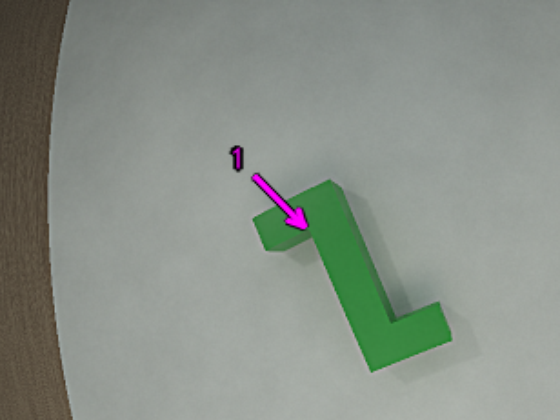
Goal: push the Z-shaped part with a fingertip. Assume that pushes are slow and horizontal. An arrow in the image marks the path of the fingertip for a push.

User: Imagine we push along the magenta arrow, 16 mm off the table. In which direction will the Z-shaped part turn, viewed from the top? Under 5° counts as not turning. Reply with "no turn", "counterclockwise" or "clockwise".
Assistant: no turn
